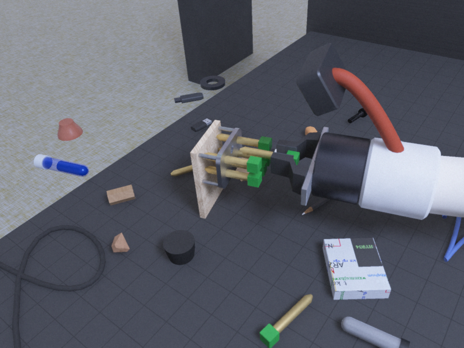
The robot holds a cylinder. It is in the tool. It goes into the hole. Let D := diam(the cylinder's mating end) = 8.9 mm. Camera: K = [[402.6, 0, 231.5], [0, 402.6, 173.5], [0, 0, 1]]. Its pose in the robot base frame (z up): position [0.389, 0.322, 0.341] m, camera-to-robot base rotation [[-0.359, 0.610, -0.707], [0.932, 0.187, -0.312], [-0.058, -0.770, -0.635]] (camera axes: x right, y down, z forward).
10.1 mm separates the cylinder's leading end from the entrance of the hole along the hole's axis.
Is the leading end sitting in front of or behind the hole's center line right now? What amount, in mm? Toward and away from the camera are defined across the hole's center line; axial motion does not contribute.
Unclear from this view: somewhere between 12.0 mm in front and 3.0 mm behind. I'd look again from closer, or from another side.
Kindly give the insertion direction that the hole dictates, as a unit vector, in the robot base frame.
[0.00, -1.00, 0.00]
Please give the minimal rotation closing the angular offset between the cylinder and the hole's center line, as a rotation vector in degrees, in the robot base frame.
[0, 0, 0]
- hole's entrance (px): (232, 149)
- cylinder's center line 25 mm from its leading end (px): (260, 153)
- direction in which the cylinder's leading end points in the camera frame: [-0.93, -0.19, 0.31]
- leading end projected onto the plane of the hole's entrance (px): (231, 148)
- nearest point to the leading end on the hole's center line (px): (240, 150)
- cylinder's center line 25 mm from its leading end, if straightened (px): (260, 153)
